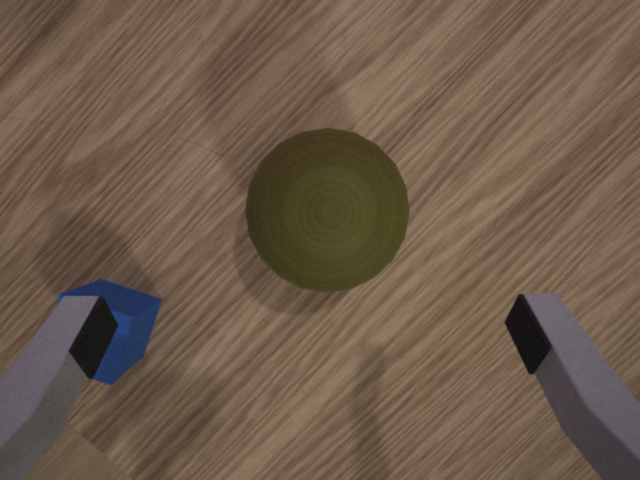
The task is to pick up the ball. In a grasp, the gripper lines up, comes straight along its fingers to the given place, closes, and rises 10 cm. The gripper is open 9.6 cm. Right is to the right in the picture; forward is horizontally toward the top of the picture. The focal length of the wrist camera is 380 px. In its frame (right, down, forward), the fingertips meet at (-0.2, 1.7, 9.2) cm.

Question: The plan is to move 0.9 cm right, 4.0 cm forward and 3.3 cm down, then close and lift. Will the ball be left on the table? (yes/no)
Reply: yes

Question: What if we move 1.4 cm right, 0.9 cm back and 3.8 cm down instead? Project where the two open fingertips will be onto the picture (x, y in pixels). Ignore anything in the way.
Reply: (213, 305) and (492, 304)

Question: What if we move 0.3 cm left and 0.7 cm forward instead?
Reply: (95, 280) and (498, 278)

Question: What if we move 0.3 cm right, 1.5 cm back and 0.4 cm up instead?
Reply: (119, 378) and (531, 374)

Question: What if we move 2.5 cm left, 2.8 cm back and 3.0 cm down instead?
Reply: (86, 370) and (383, 367)
